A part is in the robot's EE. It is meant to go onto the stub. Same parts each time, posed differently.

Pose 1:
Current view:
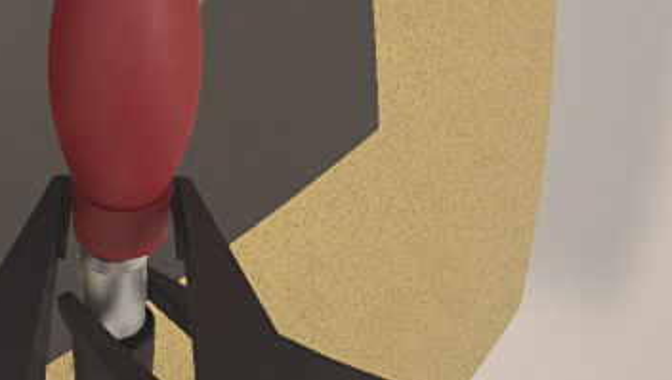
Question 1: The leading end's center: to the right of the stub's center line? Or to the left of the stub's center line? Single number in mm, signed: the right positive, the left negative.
1.8
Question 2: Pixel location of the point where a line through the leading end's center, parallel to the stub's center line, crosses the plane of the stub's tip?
(120, 245)
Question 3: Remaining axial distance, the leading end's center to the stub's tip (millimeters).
5.6 mm

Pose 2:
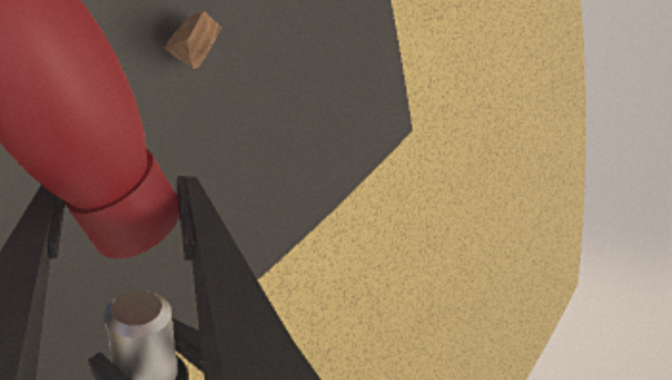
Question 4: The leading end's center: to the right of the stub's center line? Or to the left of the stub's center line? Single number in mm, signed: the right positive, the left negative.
2.9
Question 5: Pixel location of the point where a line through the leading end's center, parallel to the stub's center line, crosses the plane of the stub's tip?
(146, 291)
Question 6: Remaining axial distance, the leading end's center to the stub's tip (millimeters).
20.9 mm

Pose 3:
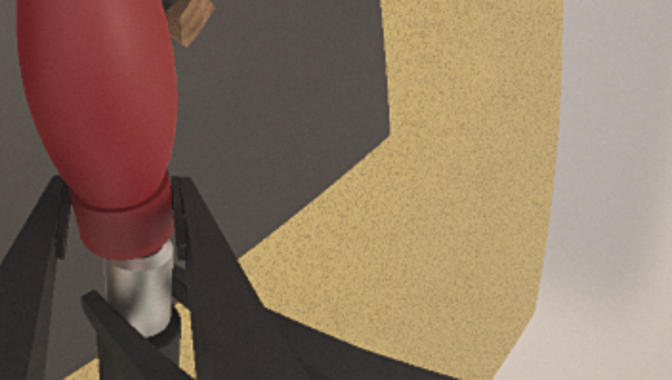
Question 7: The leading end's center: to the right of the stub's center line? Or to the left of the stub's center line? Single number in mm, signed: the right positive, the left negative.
-2.4
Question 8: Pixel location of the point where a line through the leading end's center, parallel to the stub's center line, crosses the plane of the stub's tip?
(127, 241)
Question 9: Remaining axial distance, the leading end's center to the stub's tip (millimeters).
4.4 mm
